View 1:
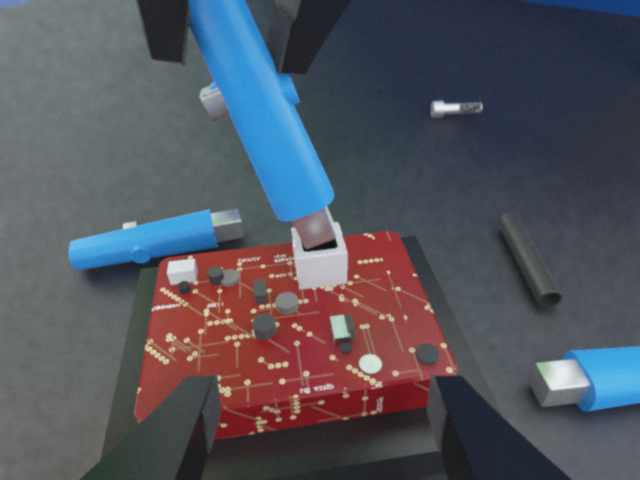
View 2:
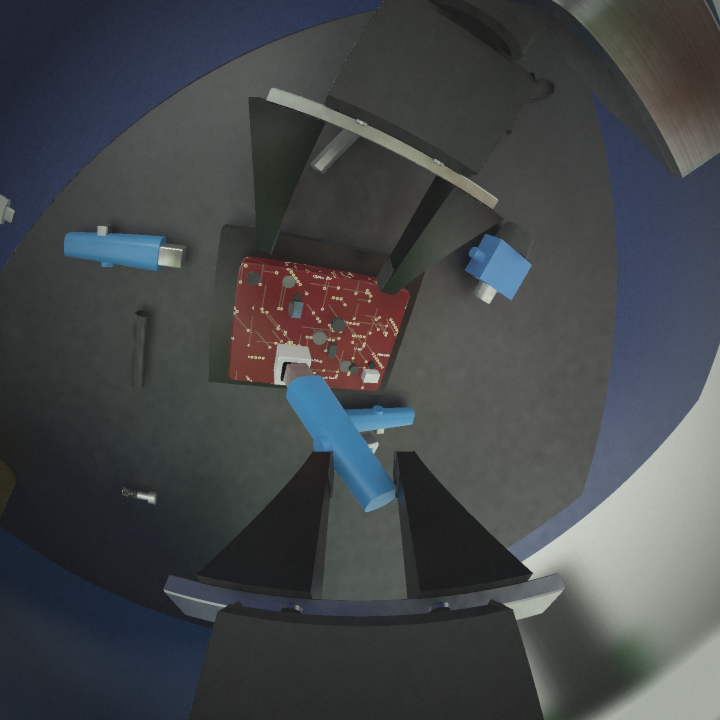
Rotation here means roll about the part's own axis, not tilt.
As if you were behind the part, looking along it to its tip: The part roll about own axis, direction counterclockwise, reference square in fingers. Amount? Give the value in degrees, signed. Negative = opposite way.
-21
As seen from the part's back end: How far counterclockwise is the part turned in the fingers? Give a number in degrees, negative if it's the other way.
-21
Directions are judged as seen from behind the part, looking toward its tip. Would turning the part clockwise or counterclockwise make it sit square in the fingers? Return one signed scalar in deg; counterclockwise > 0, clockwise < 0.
21
